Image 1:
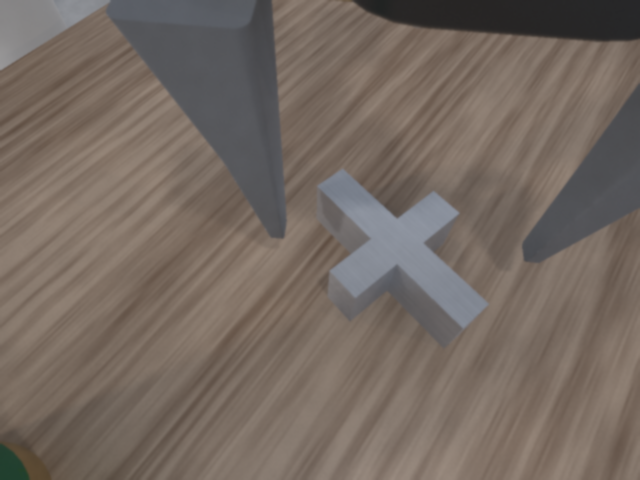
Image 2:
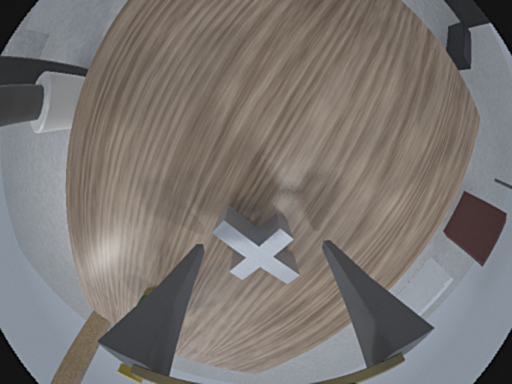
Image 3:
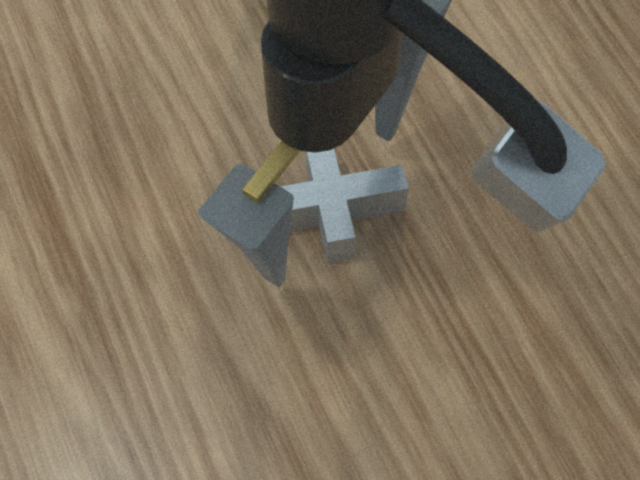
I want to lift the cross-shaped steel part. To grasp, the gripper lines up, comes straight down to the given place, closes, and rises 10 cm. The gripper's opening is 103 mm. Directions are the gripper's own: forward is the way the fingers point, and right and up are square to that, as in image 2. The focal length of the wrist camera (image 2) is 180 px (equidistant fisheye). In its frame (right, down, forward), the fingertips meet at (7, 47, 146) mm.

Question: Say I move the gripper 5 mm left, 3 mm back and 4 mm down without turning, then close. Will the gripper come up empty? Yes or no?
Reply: No
